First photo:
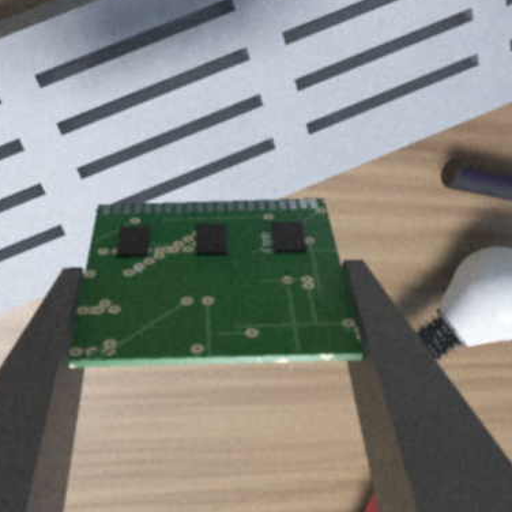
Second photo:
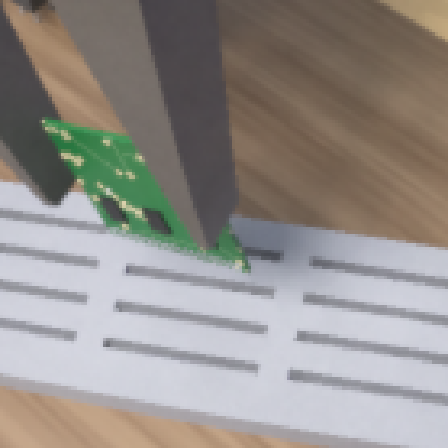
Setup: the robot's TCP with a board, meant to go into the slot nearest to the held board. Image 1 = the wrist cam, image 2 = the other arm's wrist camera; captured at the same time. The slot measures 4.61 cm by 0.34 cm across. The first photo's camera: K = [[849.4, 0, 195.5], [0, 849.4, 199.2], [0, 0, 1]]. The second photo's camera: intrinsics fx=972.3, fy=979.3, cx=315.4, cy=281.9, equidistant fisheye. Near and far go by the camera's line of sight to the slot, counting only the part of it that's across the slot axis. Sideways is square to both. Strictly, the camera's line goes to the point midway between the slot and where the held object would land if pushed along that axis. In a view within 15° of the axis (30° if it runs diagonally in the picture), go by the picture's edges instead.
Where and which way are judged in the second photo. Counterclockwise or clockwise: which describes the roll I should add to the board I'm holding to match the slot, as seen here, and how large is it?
Counterclockwise, 15°.

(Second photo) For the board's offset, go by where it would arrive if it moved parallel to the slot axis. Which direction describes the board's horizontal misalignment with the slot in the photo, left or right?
Right

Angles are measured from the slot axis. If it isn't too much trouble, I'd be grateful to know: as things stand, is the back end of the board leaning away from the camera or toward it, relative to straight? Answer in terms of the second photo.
Away

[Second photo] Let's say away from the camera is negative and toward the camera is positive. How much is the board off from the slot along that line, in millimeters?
-1.7 mm

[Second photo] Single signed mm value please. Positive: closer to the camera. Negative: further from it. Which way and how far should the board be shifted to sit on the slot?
1.7

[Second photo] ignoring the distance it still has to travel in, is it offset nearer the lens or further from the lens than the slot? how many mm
further from the lens, 1.7 mm

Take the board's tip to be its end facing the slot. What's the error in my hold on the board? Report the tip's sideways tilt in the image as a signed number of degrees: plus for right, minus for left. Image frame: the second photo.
12°

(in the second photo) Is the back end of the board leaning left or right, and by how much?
Left, 12°

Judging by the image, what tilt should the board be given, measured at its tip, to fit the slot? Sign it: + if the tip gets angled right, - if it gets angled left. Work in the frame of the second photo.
-12°
